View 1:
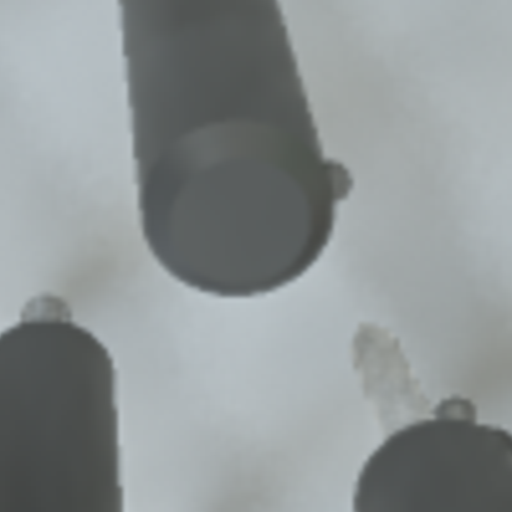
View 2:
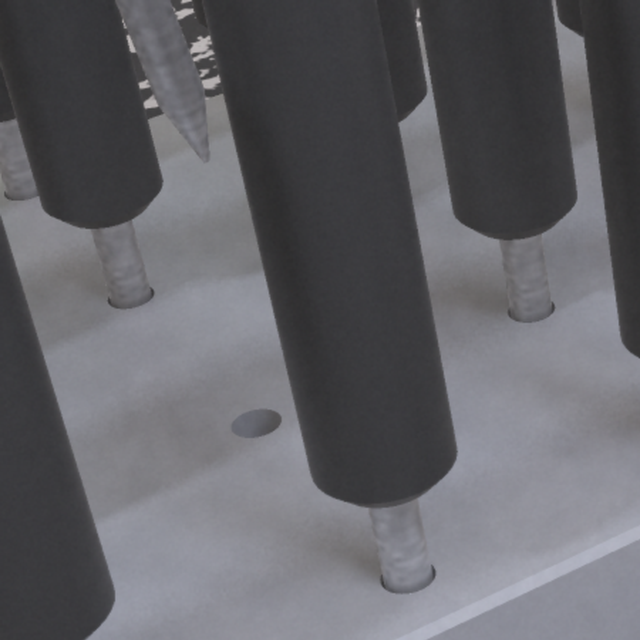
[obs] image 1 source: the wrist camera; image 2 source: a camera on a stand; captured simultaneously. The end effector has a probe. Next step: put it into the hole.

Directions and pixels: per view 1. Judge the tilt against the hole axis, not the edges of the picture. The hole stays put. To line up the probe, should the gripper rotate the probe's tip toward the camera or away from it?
Rotate the tip 7° toward the camera.
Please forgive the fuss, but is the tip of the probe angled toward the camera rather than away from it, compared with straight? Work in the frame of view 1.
No
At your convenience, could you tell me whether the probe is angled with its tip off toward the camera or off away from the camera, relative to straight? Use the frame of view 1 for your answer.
Away
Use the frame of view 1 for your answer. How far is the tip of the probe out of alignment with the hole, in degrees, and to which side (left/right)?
3 degrees, left
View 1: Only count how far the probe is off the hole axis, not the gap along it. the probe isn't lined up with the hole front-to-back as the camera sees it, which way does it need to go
forward, toward the camera
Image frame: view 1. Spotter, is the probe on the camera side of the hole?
No
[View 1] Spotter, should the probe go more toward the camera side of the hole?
Yes
